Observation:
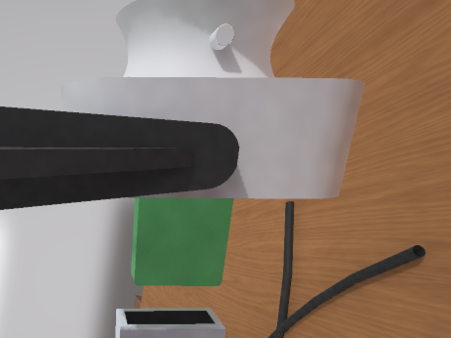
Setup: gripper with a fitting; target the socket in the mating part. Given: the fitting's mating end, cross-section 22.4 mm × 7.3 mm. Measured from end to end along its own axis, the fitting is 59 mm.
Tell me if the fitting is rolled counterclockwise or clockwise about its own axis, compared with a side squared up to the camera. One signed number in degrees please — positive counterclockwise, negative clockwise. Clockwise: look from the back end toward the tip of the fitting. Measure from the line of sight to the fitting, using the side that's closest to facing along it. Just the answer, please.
14.5
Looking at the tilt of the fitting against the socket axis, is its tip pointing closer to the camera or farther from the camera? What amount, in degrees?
2.1° closer
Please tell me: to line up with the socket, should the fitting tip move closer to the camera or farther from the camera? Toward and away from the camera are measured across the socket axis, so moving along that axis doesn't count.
Closer
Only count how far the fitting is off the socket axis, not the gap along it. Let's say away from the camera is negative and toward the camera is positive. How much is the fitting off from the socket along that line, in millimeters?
-1.7 mm
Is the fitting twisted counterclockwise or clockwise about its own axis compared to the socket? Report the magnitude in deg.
0.0°
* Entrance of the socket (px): (168, 317)
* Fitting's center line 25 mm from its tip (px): (183, 184)
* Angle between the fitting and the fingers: 91.1°
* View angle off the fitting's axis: 71.2°
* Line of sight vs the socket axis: 63.8°
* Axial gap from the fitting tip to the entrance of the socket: 9.9 mm
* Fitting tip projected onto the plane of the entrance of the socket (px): (171, 314)
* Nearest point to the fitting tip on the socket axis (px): (170, 283)
